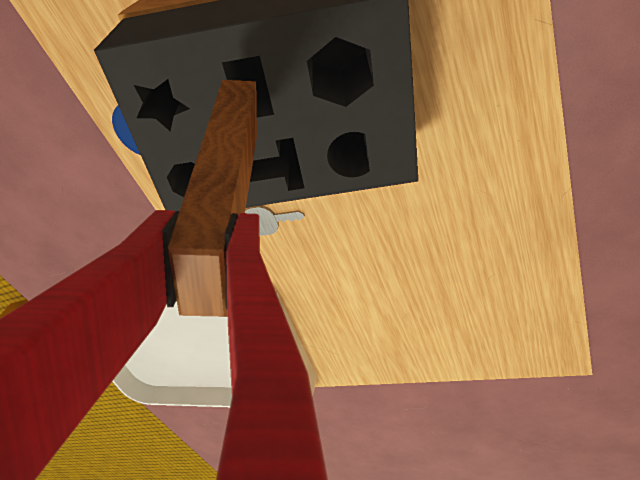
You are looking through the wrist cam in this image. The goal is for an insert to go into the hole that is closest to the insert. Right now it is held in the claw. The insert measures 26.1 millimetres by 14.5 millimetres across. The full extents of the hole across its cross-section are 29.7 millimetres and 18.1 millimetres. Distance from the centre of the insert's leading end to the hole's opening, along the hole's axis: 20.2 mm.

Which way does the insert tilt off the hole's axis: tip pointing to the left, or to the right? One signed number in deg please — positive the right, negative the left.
0

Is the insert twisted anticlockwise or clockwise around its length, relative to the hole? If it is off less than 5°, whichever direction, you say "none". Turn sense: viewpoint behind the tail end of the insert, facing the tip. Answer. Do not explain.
clockwise

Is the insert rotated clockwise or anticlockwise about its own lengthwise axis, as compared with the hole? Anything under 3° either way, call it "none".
clockwise

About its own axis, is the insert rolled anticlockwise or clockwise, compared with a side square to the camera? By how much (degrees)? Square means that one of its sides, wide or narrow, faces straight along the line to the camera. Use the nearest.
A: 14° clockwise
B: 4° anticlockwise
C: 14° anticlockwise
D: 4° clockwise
C

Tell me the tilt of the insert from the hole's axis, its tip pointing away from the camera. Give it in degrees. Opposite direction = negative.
0

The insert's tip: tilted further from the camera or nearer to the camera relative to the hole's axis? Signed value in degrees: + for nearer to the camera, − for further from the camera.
0

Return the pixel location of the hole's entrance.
[248, 89]

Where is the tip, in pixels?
[240, 107]

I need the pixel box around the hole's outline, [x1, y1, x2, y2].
[221, 55, 274, 120]

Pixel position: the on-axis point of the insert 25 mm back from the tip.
[234, 134]

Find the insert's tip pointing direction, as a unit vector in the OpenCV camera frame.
[-0.02, -0.64, 0.77]

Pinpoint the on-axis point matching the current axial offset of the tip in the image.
[244, 107]

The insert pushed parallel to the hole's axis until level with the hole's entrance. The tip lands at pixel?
[244, 89]
